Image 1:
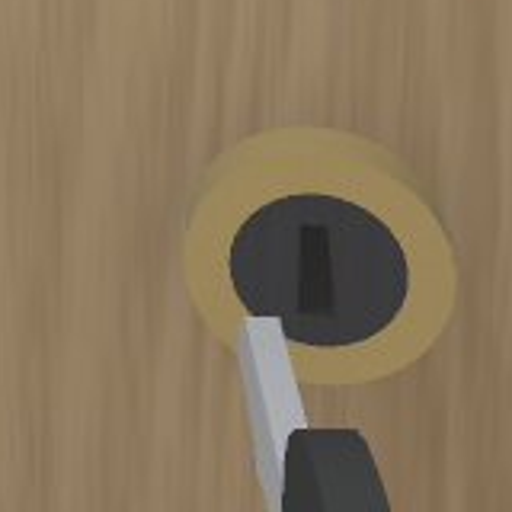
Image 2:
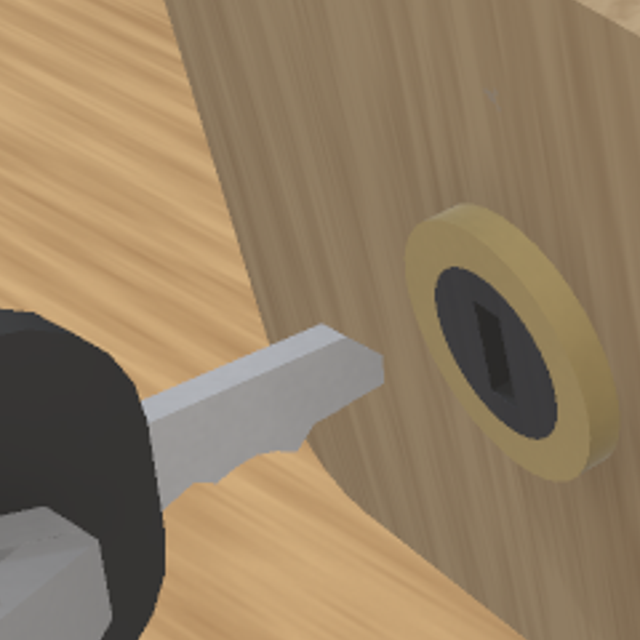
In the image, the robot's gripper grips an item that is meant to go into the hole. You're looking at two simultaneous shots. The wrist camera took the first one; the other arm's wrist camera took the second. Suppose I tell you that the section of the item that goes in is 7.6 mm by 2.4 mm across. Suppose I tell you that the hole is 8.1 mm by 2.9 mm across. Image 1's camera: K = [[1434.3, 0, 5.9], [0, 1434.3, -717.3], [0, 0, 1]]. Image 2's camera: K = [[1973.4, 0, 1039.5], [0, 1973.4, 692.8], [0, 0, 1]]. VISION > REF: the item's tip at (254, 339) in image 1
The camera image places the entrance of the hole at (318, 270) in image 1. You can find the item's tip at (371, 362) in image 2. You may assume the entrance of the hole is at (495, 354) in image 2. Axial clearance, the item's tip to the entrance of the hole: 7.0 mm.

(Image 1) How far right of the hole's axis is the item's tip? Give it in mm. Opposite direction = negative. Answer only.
-5.0
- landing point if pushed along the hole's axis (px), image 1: (252, 259)
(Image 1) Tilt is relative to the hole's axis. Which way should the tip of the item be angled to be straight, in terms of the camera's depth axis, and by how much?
Toward the camera, 10°
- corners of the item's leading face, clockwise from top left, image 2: (358, 342), (382, 355), (384, 383), (360, 370)
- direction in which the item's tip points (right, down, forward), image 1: [0.00, 0.00, 1.00]
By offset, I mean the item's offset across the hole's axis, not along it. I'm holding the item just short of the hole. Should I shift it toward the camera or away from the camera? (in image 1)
I should shift it away from the camera.
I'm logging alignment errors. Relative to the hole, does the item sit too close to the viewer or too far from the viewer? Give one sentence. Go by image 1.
It sits too close to the viewer.
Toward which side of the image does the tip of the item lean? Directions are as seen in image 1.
Left
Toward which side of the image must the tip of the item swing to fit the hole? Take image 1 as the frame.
Right
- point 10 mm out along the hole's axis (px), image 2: (379, 418)
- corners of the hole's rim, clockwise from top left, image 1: (300, 223), (338, 227), (335, 317), (297, 313)
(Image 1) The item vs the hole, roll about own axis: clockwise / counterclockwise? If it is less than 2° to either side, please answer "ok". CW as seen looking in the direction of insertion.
ok
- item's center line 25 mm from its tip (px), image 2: (61, 503)
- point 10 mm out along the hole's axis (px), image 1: (327, 390)
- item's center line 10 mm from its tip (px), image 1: (280, 450)
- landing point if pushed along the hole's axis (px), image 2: (451, 320)
